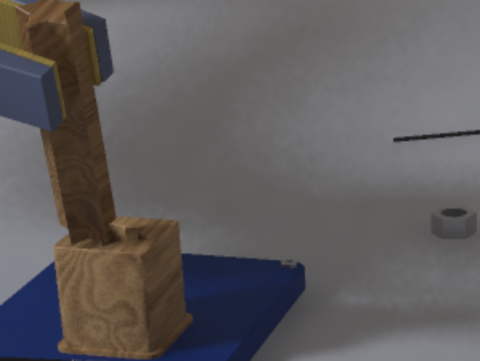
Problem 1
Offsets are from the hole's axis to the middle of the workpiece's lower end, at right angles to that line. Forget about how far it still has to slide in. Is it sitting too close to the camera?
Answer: Yes
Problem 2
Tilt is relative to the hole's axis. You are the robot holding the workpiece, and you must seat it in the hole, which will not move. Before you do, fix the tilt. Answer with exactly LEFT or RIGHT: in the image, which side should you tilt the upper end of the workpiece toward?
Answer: RIGHT
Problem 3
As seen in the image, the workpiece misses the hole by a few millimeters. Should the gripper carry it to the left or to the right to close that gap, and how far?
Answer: To the right, 8.5 mm
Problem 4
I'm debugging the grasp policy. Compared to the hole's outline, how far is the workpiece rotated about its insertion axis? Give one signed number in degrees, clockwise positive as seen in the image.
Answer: 14°
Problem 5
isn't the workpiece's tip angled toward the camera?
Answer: no
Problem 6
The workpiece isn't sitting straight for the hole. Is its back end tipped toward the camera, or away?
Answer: Toward
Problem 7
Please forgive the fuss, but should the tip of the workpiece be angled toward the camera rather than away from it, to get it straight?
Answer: Yes
